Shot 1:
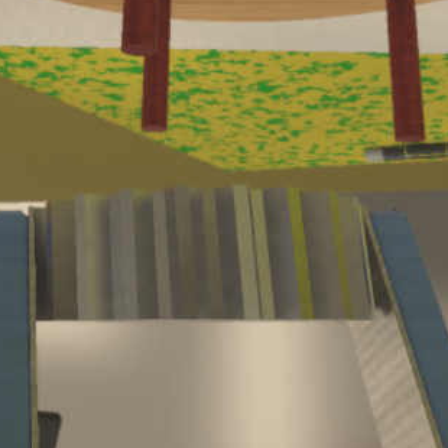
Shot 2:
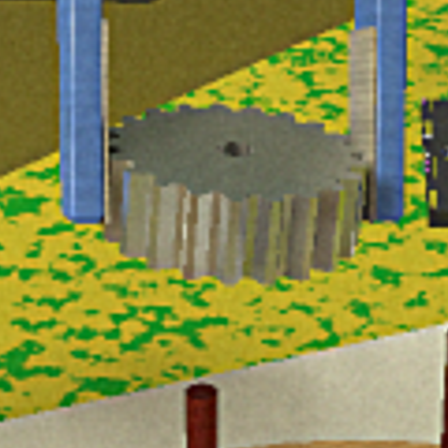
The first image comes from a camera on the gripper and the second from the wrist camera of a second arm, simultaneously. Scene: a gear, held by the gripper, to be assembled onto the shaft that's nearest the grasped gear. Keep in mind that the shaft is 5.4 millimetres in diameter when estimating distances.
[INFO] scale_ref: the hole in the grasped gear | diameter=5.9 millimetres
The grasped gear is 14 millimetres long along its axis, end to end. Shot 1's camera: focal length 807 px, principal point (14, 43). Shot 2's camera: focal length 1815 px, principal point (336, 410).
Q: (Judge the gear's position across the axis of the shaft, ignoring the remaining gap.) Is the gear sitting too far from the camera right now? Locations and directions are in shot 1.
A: No
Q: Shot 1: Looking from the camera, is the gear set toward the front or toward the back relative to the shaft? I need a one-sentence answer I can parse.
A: It is set toward the front.
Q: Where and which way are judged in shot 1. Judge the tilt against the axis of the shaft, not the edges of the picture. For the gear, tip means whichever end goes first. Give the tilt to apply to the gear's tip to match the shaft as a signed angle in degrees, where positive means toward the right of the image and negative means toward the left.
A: +5°
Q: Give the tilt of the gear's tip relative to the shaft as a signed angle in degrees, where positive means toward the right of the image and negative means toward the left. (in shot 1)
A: -5°
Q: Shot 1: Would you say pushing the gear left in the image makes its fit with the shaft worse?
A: No
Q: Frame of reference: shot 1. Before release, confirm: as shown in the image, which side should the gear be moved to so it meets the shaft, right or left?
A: Left
